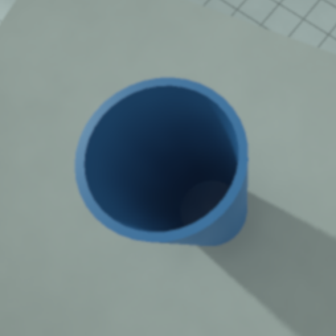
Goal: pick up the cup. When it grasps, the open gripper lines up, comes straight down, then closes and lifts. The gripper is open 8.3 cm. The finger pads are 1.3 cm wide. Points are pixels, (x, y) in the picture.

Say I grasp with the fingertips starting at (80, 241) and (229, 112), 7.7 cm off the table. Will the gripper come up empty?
No
